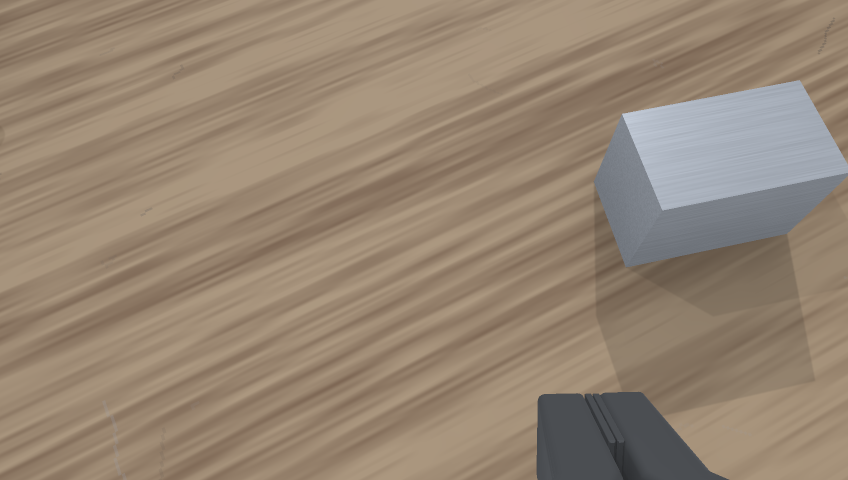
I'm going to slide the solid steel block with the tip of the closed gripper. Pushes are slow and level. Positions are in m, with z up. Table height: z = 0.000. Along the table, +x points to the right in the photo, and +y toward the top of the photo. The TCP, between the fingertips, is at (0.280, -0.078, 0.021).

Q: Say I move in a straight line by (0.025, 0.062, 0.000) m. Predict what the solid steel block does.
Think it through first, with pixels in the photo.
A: The push goes from (589, 435) to (677, 139).
In the photo, it goes mostly up.
The center of mass is at (709, 177). Projected to the push's height, it's at (722, 158).
The push's line passes left of the center of mass.
Pushing up, left of the center of mass, turns it clockwise.
Answer: It slides, and turns clockwise by about 45° (seen from above).
